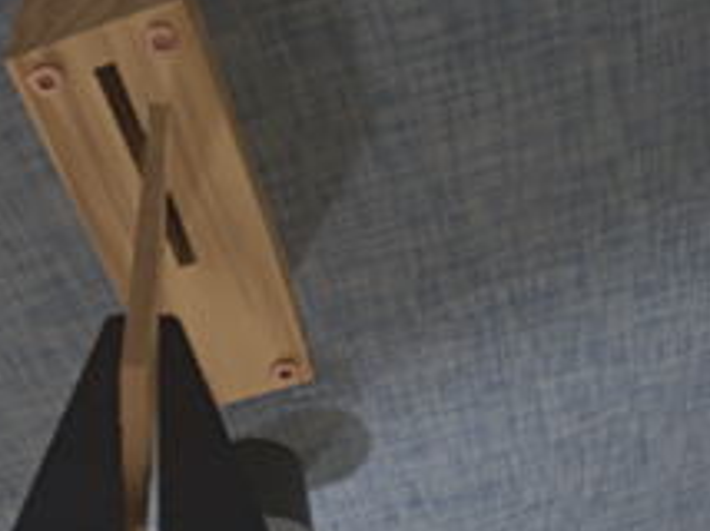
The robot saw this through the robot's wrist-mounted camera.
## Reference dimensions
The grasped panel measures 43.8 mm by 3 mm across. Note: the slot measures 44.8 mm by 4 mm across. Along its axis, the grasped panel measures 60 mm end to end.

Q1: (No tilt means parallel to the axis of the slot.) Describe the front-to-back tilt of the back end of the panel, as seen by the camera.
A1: Leaning away from the camera
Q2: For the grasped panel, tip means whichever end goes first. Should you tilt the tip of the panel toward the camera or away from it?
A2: away
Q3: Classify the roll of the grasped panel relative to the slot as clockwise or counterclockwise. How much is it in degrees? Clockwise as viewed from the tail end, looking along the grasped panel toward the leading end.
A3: Clockwise, 21 deg
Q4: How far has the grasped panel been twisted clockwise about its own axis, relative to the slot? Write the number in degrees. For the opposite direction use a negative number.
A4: 21
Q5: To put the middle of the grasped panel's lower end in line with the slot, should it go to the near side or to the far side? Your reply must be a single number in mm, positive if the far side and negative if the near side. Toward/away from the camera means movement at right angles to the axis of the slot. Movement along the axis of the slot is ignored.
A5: -3.1
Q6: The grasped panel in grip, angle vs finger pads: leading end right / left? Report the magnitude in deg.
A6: Right, 3 deg
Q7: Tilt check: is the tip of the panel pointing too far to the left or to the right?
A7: right
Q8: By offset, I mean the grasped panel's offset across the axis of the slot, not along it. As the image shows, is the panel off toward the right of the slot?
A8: Yes
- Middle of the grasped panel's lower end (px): (157, 214)
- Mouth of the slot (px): (149, 171)
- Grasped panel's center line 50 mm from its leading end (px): (139, 433)
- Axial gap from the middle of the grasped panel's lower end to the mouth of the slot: 9.3 mm
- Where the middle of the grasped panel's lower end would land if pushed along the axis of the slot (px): (155, 186)
